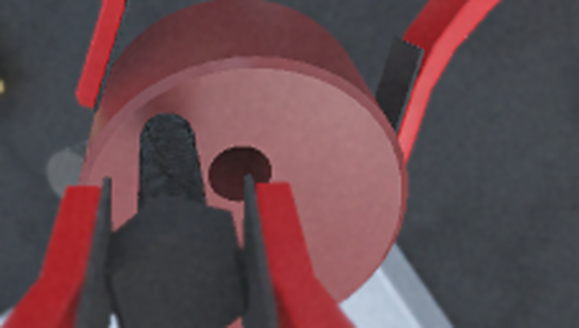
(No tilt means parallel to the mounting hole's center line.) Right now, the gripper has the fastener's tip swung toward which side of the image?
Left
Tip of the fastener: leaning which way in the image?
Left
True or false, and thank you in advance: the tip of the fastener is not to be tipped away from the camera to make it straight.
True
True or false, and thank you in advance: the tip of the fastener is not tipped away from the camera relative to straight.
False
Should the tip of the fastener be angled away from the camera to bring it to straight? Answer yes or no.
no
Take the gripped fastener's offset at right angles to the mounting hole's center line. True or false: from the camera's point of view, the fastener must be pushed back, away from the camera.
True
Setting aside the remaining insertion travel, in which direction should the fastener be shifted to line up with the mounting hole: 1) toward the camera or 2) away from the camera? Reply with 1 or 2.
2
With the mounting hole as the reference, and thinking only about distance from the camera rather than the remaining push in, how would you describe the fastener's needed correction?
Further from the camera
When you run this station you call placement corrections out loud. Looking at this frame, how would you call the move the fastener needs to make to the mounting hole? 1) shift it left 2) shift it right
2
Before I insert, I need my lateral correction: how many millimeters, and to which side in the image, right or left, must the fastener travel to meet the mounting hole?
10.1 mm, right
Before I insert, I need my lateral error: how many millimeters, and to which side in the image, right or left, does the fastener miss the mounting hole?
10.1 mm, left
